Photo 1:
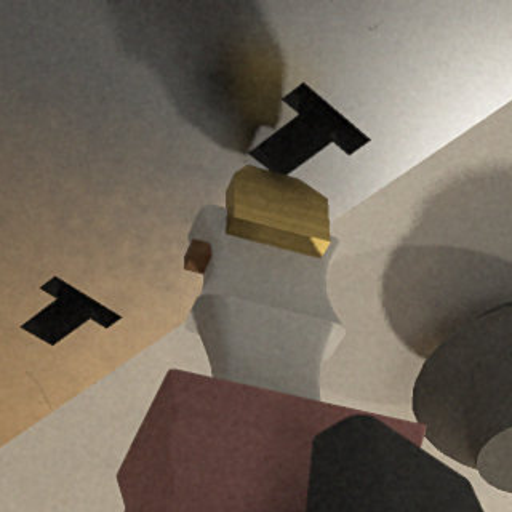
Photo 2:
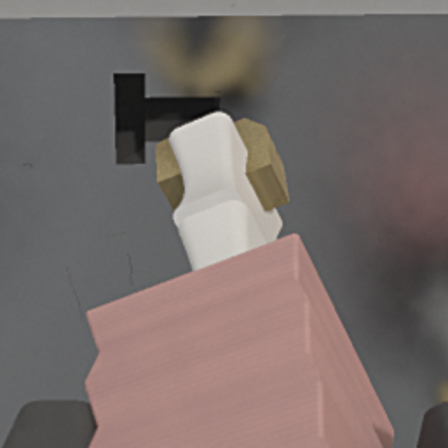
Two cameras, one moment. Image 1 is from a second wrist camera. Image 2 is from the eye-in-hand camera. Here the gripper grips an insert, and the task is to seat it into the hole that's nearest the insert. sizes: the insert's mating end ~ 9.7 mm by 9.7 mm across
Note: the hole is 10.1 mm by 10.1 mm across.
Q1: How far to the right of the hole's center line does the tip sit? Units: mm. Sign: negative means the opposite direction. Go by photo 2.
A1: 5
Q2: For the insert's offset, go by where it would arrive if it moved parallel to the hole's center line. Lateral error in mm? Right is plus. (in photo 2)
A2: 5 mm
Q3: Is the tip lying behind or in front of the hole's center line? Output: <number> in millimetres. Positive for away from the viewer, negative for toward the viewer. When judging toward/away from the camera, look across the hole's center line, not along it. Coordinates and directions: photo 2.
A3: 0
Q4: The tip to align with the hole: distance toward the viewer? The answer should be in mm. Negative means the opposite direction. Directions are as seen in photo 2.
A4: 0
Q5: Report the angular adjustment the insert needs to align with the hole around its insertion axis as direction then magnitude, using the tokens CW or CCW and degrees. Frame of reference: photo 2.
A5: CW 25
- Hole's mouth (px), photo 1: [300, 139]
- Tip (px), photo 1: [263, 190]
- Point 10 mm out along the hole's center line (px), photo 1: [303, 210]
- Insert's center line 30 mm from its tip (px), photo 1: [266, 431]
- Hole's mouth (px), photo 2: [167, 119]
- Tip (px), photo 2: [222, 139]
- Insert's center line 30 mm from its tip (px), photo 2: [245, 357]
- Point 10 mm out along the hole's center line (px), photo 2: [170, 180]
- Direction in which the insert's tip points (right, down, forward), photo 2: [-0.02, -0.71, 0.70]
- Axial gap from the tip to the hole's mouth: 3 mm
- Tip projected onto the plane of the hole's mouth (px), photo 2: [220, 119]
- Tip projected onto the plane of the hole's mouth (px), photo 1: [263, 167]
